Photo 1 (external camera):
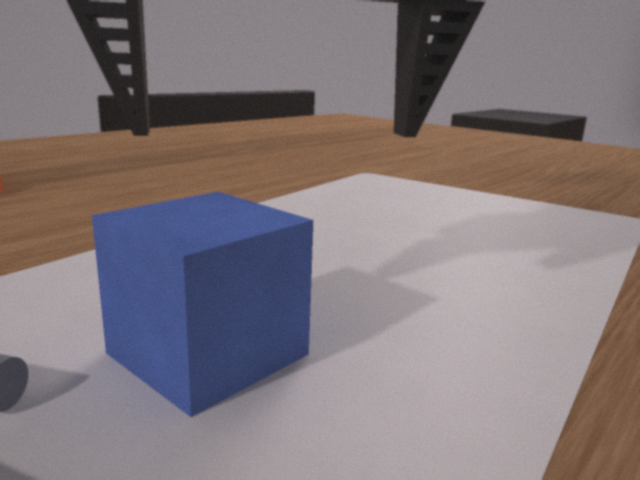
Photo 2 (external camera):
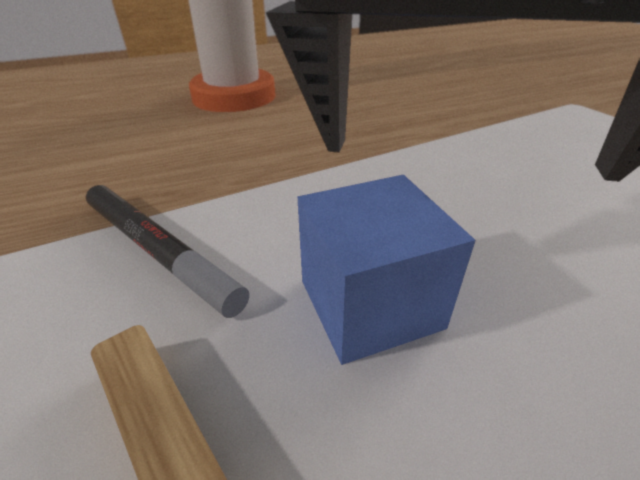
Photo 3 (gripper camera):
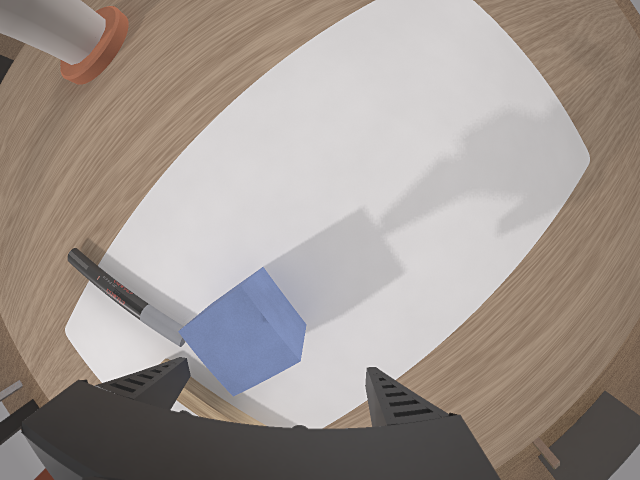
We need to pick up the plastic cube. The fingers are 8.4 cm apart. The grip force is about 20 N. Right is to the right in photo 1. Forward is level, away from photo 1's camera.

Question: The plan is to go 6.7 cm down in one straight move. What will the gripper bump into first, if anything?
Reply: The plastic cube
